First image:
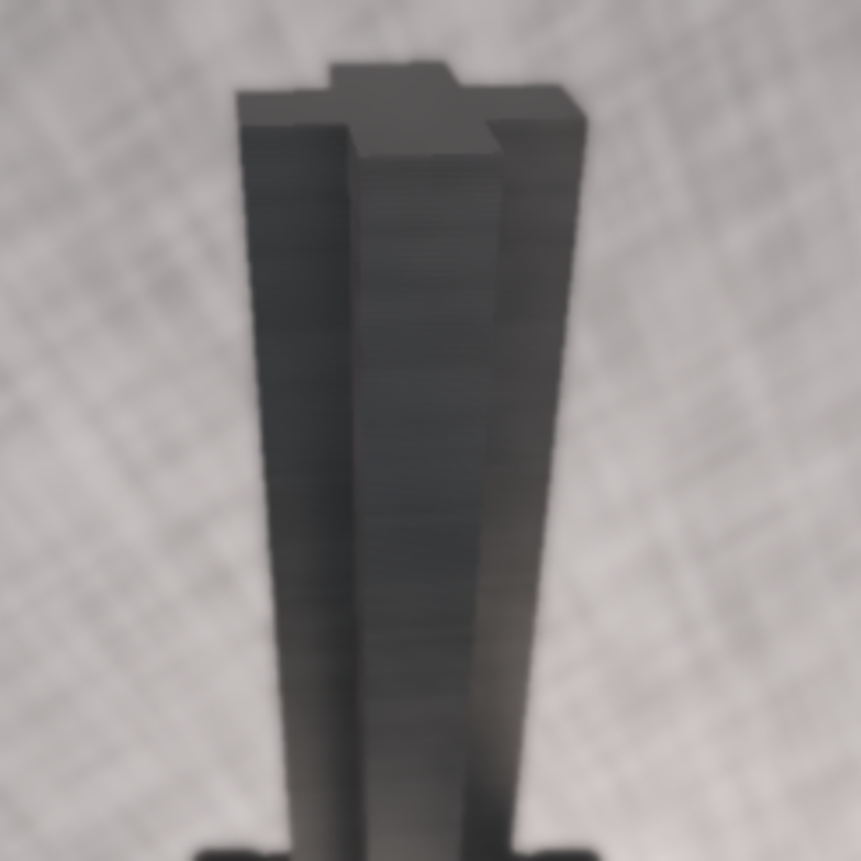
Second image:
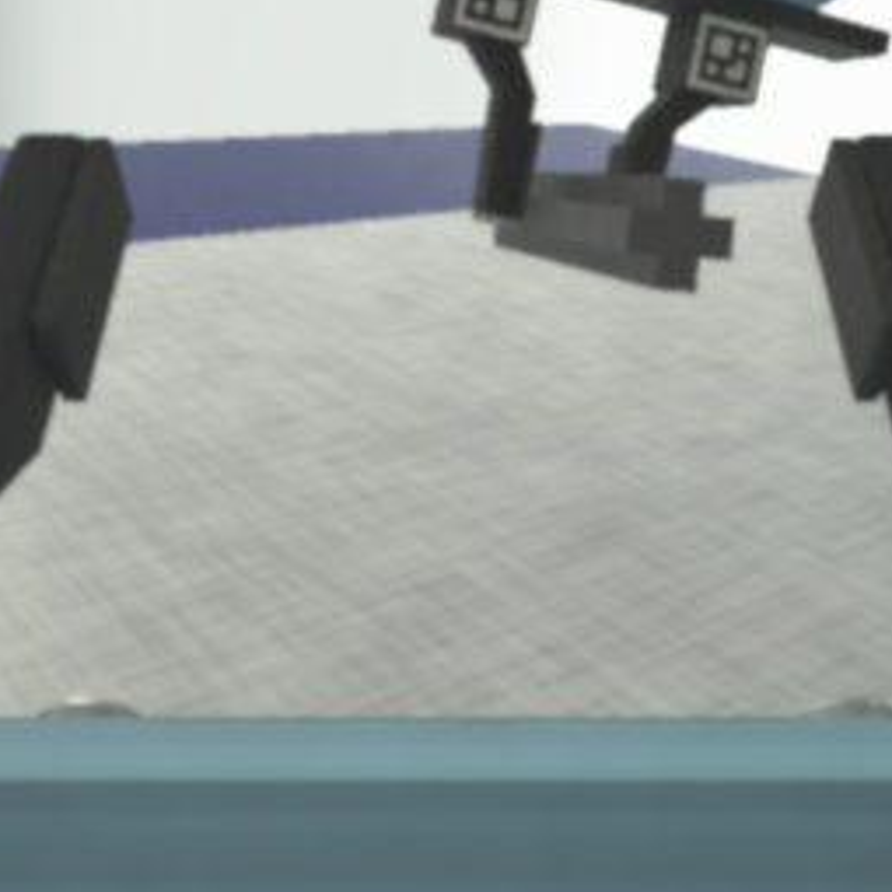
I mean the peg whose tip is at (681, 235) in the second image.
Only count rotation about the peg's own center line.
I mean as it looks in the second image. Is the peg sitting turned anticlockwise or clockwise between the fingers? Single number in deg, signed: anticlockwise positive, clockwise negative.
+7

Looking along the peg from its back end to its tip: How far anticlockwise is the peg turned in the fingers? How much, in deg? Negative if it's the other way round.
-7

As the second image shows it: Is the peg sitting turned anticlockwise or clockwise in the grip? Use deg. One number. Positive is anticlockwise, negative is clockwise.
+7
